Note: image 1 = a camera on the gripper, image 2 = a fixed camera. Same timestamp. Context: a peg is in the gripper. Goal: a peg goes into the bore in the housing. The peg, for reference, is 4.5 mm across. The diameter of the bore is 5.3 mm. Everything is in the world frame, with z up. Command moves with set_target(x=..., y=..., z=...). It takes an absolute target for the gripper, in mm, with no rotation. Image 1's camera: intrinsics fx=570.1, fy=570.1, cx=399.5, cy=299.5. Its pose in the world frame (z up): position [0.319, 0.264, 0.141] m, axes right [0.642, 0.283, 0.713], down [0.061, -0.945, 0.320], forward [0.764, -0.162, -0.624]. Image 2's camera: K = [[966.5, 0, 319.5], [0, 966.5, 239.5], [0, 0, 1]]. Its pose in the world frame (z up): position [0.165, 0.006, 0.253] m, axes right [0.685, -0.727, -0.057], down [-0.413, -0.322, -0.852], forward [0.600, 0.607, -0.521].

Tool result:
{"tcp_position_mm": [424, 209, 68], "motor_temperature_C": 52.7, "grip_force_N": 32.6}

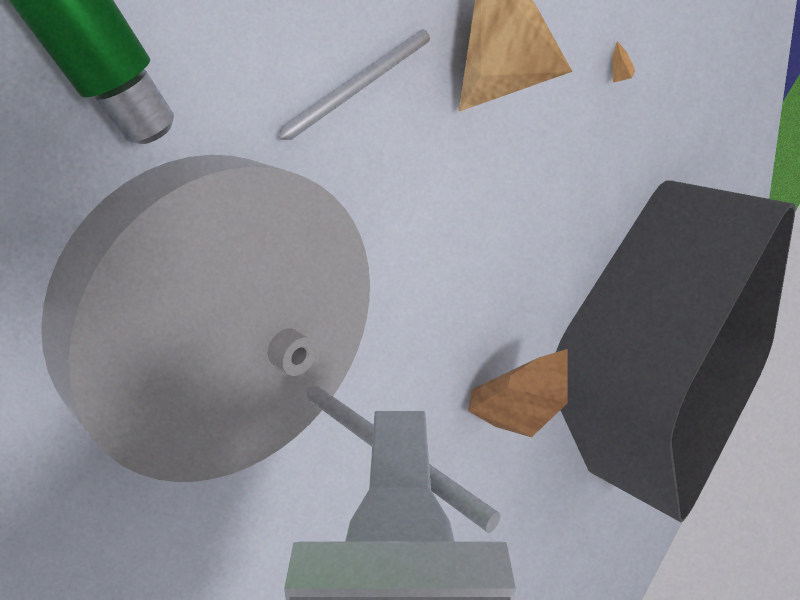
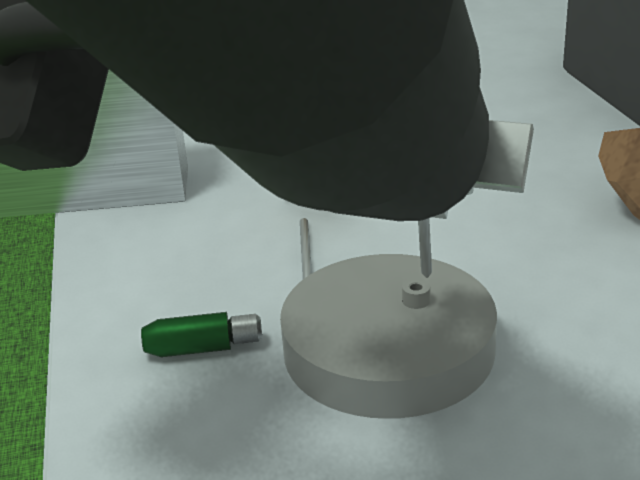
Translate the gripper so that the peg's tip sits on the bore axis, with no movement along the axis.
set_target(x=425, y=215, z=68)
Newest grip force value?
32.6 N
